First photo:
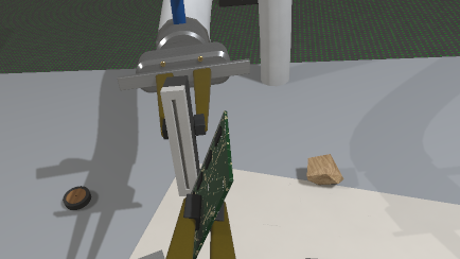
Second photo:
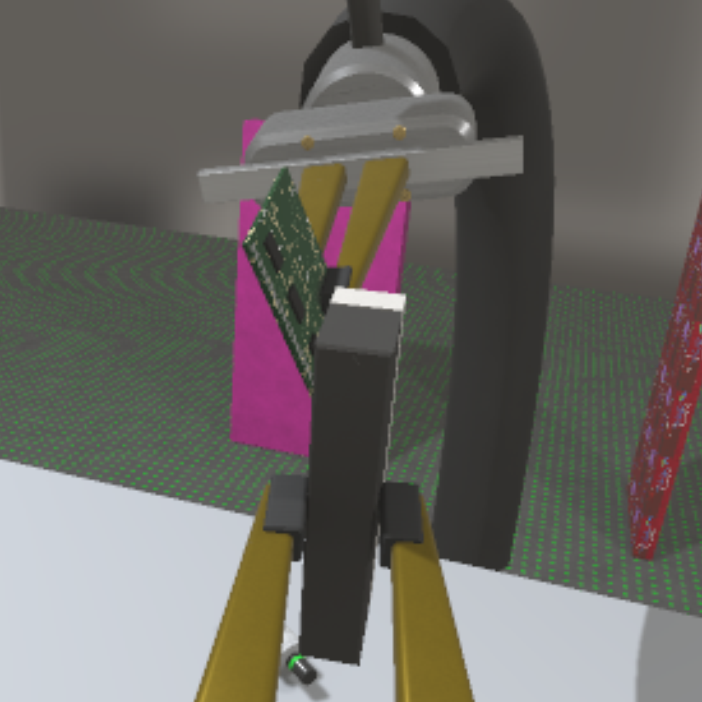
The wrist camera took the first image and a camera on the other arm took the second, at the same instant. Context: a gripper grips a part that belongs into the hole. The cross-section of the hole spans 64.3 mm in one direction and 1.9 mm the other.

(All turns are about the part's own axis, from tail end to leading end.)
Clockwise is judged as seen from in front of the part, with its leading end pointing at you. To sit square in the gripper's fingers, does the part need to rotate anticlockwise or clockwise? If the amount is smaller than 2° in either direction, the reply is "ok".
Clockwise
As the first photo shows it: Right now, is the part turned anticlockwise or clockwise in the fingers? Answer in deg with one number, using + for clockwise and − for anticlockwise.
14
